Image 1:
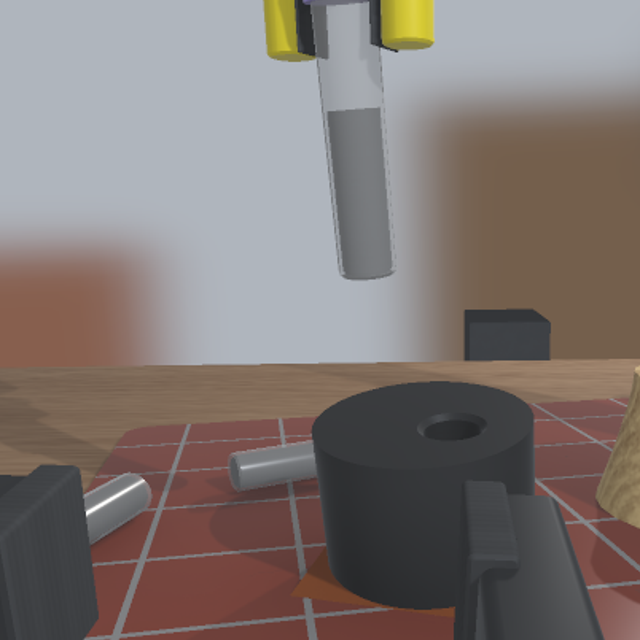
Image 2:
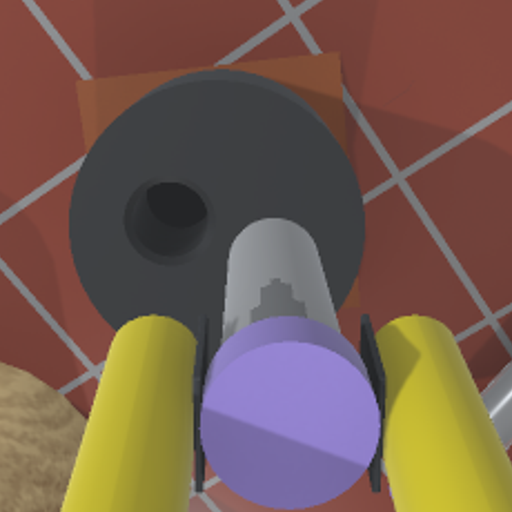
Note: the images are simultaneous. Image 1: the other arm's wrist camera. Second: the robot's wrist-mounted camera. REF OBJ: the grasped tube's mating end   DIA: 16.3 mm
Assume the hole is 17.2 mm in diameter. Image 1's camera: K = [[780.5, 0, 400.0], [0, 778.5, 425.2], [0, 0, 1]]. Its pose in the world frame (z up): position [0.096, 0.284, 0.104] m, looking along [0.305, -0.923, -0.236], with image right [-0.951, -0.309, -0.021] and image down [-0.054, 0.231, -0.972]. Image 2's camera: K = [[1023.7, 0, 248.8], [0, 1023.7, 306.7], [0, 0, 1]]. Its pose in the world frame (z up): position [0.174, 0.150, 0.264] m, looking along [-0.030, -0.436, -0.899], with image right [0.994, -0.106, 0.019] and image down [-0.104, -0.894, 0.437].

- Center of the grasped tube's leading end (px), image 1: [368, 274]
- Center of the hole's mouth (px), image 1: [452, 426]
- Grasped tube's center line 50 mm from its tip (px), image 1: [350, 80]
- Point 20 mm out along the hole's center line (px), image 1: [448, 361]
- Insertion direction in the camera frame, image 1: [0.07, 0.92, 0.39]
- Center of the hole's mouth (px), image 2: [169, 221]
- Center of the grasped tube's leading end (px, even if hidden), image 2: [273, 261]
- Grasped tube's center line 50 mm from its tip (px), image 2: [282, 347]
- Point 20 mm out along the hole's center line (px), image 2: [162, 240]
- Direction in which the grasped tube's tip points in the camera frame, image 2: [0.00, -0.28, 0.96]
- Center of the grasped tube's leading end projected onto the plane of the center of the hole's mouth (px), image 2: [269, 214]
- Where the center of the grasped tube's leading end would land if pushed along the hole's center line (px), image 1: [381, 420]
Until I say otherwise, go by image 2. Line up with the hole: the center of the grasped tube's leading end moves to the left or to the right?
Left
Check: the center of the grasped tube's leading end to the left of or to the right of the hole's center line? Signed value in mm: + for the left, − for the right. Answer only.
-22.2
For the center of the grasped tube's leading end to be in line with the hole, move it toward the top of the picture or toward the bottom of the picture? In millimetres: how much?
Down, 1.5 mm
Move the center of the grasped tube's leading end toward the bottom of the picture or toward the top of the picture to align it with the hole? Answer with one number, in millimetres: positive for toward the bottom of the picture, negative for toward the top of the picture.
+1.5
